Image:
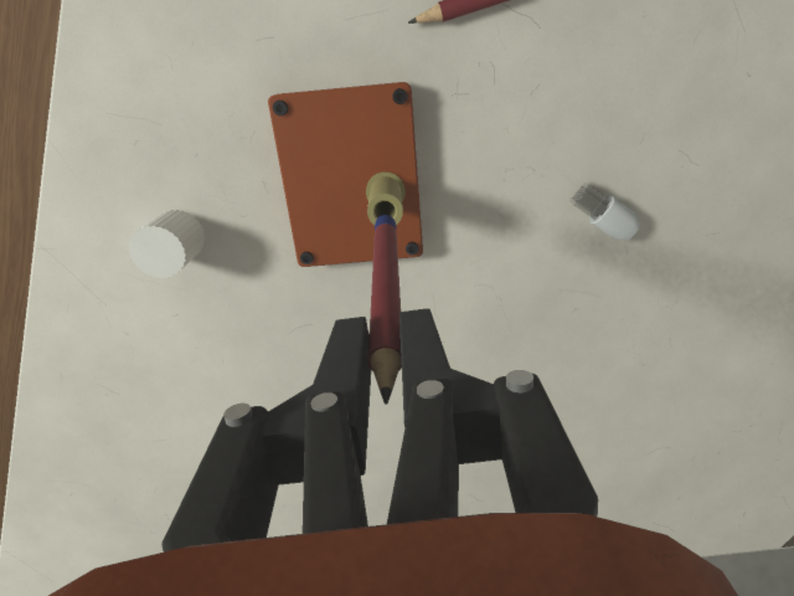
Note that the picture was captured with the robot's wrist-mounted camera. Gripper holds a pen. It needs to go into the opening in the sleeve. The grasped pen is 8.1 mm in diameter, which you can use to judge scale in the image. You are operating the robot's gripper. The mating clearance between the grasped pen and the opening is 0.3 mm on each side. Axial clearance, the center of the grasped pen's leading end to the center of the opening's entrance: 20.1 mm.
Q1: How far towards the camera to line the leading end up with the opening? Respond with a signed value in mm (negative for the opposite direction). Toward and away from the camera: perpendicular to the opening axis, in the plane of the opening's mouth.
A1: -0.5
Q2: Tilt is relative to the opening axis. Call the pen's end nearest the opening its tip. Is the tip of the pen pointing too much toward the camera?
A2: Yes
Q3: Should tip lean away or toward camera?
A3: away
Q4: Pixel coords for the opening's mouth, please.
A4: (385, 211)
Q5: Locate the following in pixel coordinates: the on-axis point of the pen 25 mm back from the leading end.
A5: (385, 248)
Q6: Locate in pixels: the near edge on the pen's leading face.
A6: (385, 216)
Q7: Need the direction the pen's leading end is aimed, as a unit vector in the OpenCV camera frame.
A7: [-0.03, -0.47, 0.88]
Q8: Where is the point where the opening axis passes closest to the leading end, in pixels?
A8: (384, 225)
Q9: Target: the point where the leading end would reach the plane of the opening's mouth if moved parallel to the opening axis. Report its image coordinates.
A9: (385, 210)
